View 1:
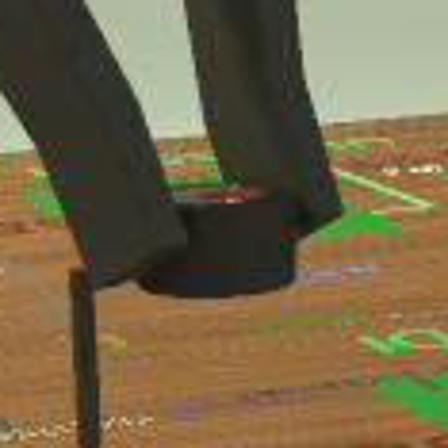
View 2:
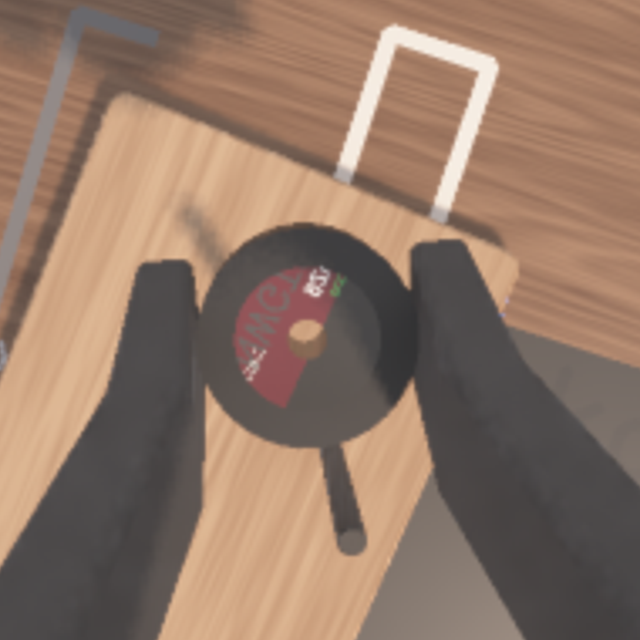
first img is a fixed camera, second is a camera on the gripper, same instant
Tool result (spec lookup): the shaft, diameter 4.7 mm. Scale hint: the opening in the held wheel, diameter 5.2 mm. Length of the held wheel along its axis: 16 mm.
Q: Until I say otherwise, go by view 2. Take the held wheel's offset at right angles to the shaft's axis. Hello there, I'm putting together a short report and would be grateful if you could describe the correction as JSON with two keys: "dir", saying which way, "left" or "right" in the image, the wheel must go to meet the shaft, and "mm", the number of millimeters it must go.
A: {"dir": "right", "mm": 7}

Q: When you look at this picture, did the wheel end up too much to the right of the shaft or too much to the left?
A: left

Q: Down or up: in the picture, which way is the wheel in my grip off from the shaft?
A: up

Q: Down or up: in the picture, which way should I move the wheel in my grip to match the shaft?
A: down
